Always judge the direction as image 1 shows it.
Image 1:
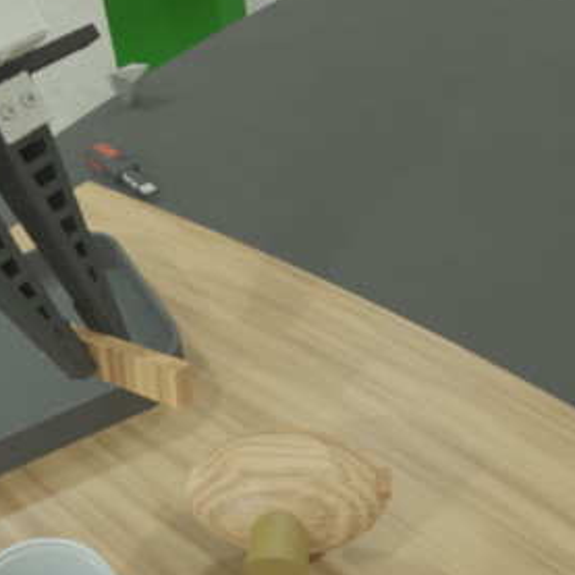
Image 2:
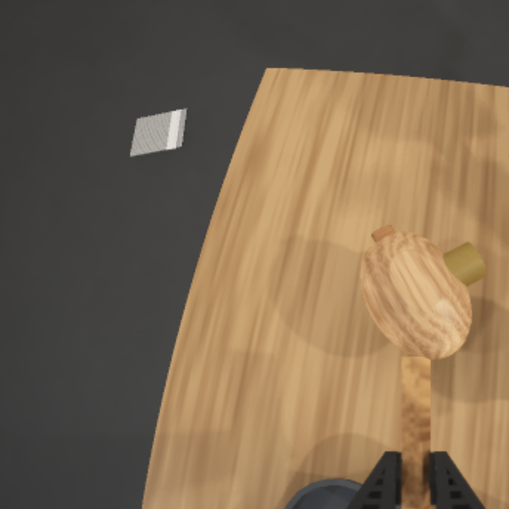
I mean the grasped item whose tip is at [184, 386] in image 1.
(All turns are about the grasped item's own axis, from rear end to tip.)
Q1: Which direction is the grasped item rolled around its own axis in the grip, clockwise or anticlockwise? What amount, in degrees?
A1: 15° clockwise
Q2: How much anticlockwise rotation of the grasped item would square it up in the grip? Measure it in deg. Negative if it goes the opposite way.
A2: +15
